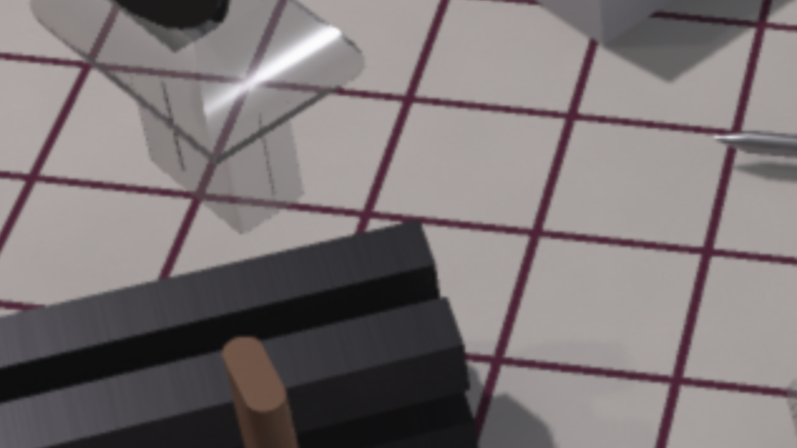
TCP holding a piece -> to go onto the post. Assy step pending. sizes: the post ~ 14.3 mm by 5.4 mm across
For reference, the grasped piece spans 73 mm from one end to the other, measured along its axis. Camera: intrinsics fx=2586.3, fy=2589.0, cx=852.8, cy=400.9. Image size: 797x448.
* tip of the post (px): (253, 373)
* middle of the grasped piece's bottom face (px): (227, 178)
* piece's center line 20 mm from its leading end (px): (203, 64)
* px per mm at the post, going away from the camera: 5.5
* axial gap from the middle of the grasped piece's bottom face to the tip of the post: 22.6 mm
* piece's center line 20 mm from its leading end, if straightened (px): (201, 61)
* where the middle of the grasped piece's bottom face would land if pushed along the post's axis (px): (254, 298)
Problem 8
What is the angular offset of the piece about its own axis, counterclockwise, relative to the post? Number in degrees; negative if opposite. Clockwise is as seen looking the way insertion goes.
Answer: +19
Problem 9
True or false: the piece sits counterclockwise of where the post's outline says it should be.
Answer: True.
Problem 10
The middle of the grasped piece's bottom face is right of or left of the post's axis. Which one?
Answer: right
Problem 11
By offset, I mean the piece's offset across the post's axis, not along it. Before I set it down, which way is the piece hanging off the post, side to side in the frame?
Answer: Right
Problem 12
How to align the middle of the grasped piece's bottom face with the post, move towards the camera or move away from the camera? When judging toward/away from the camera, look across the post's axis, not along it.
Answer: towards
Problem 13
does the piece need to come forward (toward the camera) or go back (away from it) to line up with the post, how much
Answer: forward, 13.7 mm
